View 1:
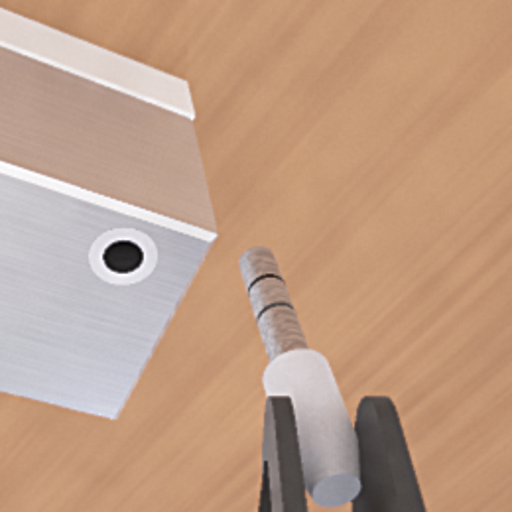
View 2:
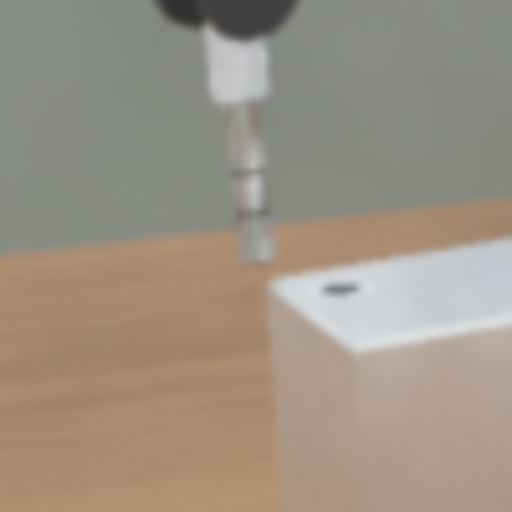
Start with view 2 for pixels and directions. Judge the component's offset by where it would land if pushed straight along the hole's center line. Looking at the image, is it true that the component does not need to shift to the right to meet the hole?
No

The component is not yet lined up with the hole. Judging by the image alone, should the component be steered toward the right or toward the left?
Toward the right

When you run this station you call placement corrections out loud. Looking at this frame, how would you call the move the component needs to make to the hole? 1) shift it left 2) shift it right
2

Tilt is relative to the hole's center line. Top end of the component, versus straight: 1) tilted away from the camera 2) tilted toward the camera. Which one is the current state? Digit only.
1

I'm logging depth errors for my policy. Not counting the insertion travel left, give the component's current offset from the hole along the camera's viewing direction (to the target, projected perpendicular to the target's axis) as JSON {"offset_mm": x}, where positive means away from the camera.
{"offset_mm": 17.7}

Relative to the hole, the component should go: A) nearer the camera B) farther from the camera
A

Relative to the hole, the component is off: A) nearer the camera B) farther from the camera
B
